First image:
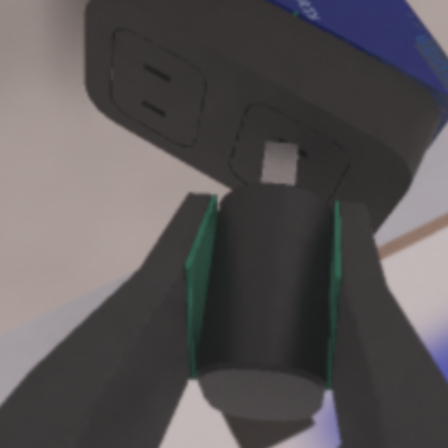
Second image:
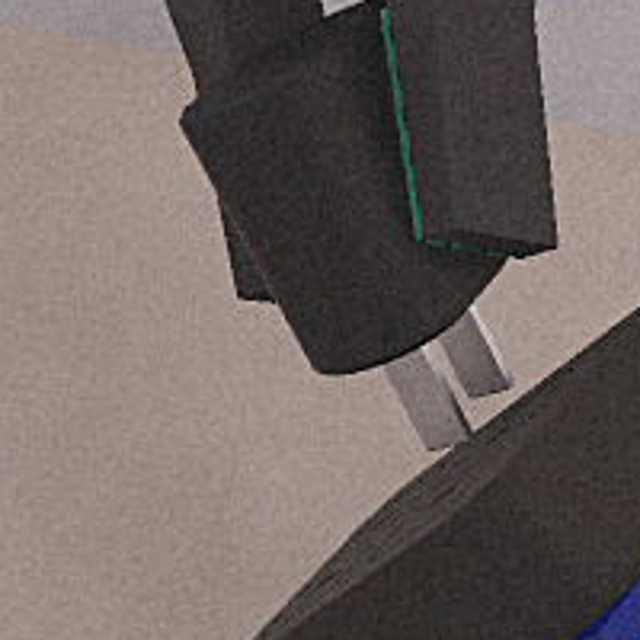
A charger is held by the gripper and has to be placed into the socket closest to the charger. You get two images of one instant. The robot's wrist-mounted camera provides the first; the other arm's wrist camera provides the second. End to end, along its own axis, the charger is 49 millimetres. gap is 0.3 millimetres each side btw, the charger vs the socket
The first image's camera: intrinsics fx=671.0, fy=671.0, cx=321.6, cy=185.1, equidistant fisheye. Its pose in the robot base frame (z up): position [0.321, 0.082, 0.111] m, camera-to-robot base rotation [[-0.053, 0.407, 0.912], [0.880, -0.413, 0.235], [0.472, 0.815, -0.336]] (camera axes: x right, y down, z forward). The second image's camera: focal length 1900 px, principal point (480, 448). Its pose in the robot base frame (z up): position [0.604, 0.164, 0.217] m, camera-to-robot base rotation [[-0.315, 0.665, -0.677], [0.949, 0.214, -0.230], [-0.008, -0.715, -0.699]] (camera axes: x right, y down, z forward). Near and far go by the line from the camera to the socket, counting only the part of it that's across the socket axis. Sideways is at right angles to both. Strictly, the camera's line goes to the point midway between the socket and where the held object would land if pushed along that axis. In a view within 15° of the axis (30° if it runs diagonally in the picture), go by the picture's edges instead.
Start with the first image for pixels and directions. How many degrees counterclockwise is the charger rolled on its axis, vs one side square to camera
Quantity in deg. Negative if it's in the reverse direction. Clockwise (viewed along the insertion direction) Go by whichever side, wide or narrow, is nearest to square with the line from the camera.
3.4
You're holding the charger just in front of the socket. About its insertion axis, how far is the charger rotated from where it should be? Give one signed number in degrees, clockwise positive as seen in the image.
-14.0°
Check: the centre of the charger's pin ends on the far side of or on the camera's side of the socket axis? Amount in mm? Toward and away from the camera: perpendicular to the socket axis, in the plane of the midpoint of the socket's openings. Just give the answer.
5.1 mm to the camera's side
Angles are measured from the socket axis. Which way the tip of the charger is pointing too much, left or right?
It points too much to the left.
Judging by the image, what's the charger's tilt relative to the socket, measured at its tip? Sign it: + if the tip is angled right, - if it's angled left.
-21.1°
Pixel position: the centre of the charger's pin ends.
(282, 162)
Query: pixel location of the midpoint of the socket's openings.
(285, 164)
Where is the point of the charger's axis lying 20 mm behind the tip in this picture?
(274, 248)
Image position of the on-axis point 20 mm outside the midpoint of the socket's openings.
(241, 234)
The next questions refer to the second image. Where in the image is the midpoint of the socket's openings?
(471, 464)
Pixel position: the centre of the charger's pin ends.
(472, 418)
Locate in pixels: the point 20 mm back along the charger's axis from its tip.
(399, 277)
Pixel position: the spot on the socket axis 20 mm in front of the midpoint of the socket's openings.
(357, 344)
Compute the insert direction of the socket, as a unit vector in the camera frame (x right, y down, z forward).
[0.68, 0.72, 0.09]
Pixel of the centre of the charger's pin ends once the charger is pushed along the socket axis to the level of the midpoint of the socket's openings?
(493, 440)
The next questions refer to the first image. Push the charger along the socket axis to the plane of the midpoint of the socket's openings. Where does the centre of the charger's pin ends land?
(290, 150)
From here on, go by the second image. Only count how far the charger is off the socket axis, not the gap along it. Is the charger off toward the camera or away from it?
away
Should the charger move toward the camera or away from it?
toward
